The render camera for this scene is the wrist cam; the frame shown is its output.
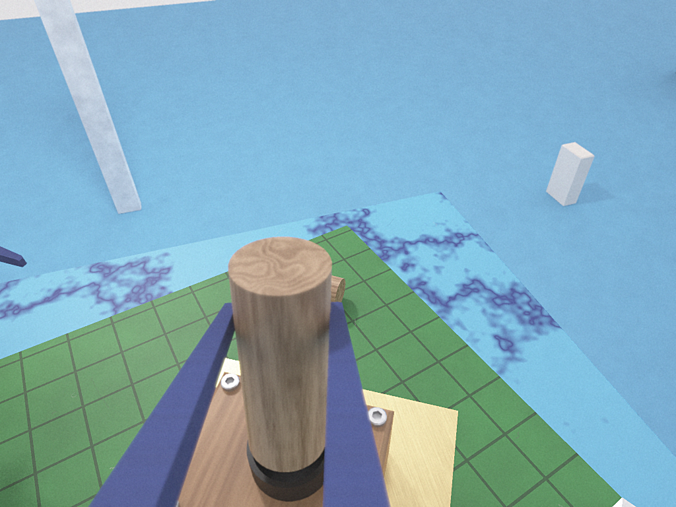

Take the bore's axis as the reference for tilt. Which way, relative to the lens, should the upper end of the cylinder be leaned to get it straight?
Toward the lens
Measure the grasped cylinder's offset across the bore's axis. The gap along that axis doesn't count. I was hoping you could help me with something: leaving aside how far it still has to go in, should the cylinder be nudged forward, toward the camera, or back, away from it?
back
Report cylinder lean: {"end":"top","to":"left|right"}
{"end":"top","to":"right"}
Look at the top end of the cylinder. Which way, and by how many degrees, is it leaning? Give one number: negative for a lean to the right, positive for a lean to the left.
-4°
